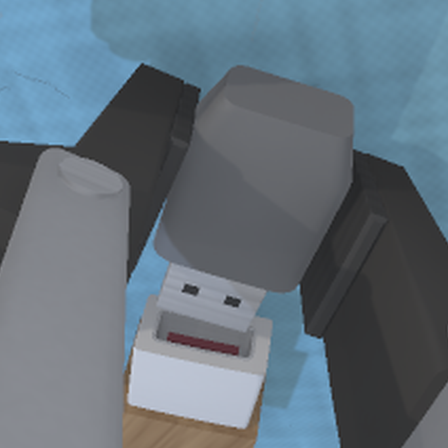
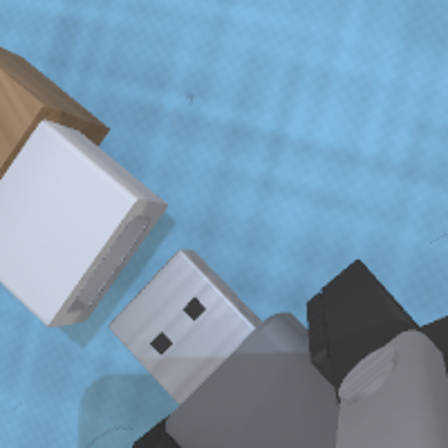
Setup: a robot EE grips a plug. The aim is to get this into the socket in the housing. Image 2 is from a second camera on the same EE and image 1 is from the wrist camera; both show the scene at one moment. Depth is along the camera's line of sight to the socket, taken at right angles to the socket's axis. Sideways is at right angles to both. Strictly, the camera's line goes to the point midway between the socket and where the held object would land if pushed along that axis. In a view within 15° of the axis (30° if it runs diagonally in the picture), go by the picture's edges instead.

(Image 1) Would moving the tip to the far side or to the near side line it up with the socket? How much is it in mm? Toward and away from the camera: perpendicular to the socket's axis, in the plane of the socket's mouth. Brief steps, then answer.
Image 1: tip at (203, 308), socket at (205, 334)
Image 2: tip at (149, 287), socket at (109, 264)
Let g be the gap along the axis, d the offset away from image 1's camera, and s the offset to the right in image 1
s ≈ -0.9 mm
In image 1 it looks 3.4 mm out along the axis: 0.6 g + 0.8 d + 0.01 s = 3.4
In image 2 it looks 5.0 mm out along the axis: 0.95 g + 0.3 d + 0.08 s = 5.0
Solving: g = 5.2 mm, d = 0.3 mm
Final answer: near side, 0.3 mm
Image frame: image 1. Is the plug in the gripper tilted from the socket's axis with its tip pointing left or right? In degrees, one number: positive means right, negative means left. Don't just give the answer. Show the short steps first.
Tip at (203, 308)
30 mm back along its center line: (273, 144)
If it were straight, that would be at (240, 132)
The difference has a component of 34.2 px right
At about 9.53 px/mm, that's 34.2 / 9.53 = 3.6 mm
Its back end leans asin(3.6 / 30) = 7° that way, so its tip points left
Final answer: -7
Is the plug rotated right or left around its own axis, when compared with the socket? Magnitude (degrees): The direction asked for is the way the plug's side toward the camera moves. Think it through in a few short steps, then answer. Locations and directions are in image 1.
Across its tip, its midline runs from (158, 294) to (248, 320)
Matched to the socket, that would run from (158, 294) to (248, 320)
So it's rolled about 0°
Final answer: 0°
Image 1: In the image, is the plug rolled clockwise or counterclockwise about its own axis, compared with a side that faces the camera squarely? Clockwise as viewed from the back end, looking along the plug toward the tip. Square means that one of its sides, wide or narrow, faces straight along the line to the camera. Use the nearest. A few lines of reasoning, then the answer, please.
Across its tip, its midline runs from (158, 294) to (248, 320)
Square to the camera, that would run from (160, 289) to (246, 325)
So it's rolled about 8° counterclockwise
Final answer: counterclockwise
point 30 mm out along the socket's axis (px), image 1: (240, 173)
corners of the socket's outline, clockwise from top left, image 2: (133, 218), (150, 220), (87, 307), (68, 309)
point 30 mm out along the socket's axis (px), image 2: (322, 440)
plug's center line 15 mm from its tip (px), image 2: (244, 387)
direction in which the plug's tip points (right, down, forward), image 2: [-0.70, -0.68, 0.22]
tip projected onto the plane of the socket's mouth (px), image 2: (115, 257)
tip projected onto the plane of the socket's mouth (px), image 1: (198, 331)
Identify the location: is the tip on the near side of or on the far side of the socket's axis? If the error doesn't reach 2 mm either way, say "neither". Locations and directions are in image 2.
neither
